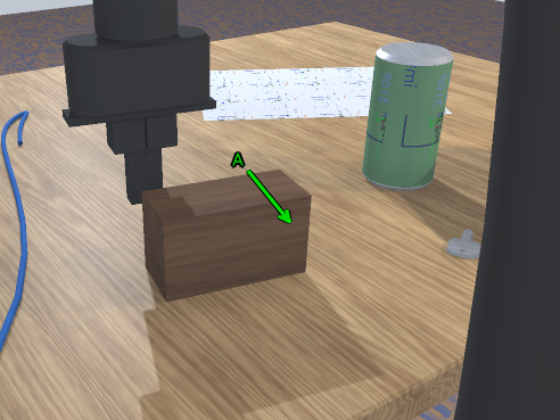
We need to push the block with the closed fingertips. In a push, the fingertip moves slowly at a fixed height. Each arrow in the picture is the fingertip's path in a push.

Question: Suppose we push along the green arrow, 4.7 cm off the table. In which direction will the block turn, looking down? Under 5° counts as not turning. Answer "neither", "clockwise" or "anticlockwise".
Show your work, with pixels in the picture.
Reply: The push goes from (249, 171) to (289, 221).
In the picture, it goes mostly down.
The center of mass is at (225, 232). Projected to the push's height, it's at (225, 214).
The push's line passes right of the center of mass.
Pushing down, right of the center of mass, turns it clockwise.
Answer: clockwise
